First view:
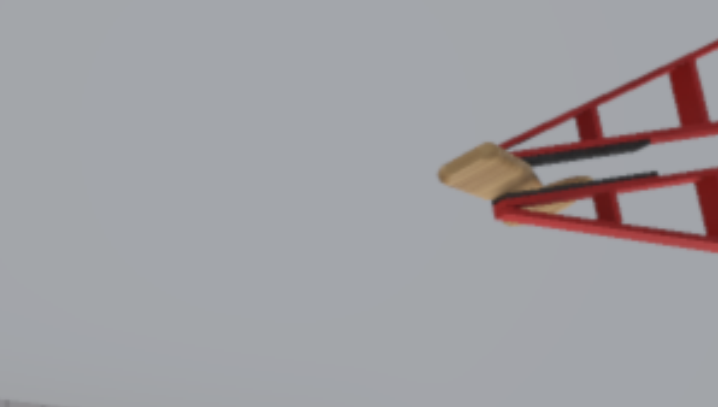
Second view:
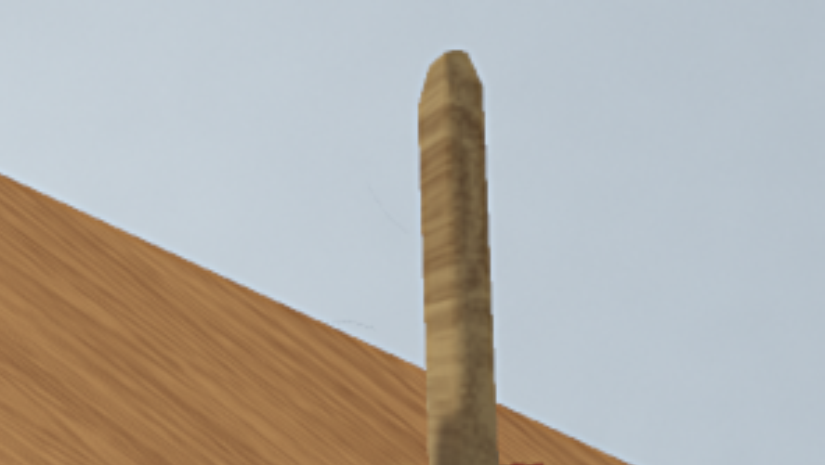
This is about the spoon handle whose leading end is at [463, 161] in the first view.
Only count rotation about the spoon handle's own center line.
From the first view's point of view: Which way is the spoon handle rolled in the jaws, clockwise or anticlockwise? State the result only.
Anticlockwise
